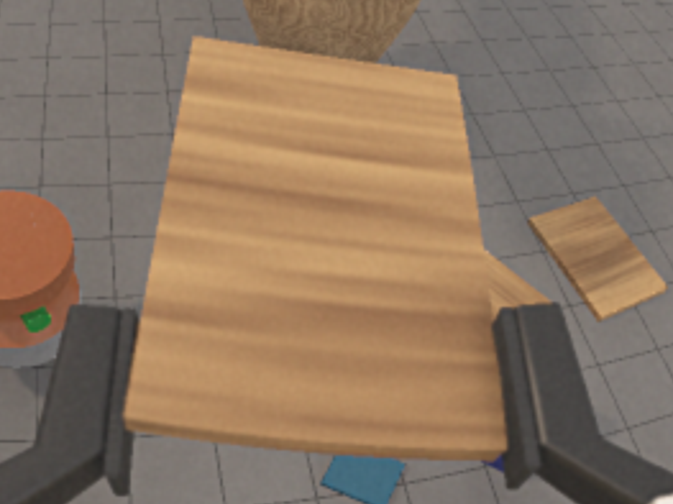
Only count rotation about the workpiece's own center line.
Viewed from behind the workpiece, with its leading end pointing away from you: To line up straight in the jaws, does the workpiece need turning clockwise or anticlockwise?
anticlockwise
